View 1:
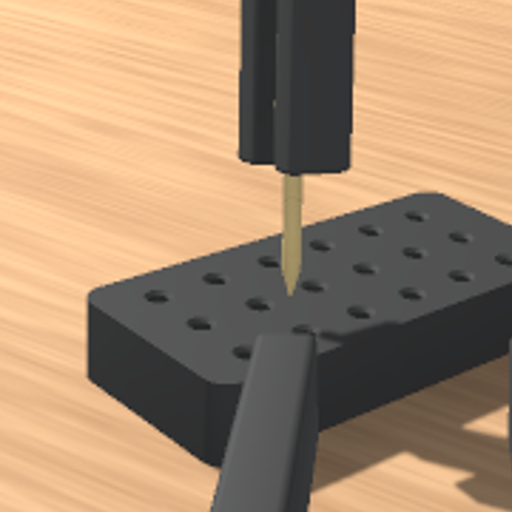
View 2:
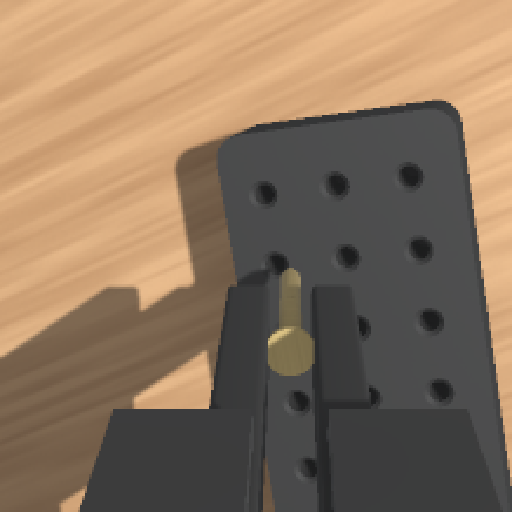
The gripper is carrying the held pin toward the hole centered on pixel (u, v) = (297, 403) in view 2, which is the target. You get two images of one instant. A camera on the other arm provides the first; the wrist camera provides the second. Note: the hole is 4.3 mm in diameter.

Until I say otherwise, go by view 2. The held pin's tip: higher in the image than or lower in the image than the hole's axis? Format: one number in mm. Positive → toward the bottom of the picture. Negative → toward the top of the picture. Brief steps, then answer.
Tip at [290, 268], hole at [297, 403]
Gap along the axis ≈ 6.2 mm
Pushed straight in, it lands at [296, 261]
Its miss has a component of 142.3 px toward the top of the picture
Scale that way ≈ 4.6 px/mm
Offset = 142.3 / 4.6 = 30.9 mm
So: -30.9
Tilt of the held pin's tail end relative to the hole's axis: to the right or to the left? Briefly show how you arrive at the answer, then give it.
Tip at [290, 268]
30 mm back along its center line: [290, 328]
If it were straight, that would be at [254, 311]
The difference has a component of 34.9 px to the right
At about 5.64 px/mm, that's 34.9 / 5.64 = 6.2 mm
Its tail end leans asin(6.2 / 30) = 12° that way, so its tip points to the left
So: Right
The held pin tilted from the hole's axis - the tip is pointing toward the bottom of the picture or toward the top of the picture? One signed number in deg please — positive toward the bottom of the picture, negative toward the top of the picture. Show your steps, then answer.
Tip at [290, 268]
30 mm back along its center line: [290, 328]
If it were straight, that would be at [254, 311]
The difference has a component of 16.0 px toward the bottom of the picture
At about 5.56 px/mm, that's 16.0 / 5.56 = 2.9 mm
Its tail end leans asin(2.9 / 30) = 6° that way, so its tip points toward the top of the picture
So: -6
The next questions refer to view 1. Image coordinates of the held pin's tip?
[290, 296]
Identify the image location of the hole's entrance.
[412, 293]
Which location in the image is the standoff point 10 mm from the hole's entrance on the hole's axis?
[416, 251]
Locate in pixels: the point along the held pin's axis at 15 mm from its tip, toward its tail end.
[292, 223]
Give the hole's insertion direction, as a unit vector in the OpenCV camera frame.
[-0.07, 0.93, 0.36]
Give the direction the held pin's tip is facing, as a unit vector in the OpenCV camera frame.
[-0.03, 0.99, 0.15]
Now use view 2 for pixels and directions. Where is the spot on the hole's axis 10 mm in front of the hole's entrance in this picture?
[287, 421]
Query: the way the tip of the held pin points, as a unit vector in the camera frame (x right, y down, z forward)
[0.00, -0.26, 0.97]
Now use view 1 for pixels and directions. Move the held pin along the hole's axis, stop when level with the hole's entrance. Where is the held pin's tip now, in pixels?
[289, 323]
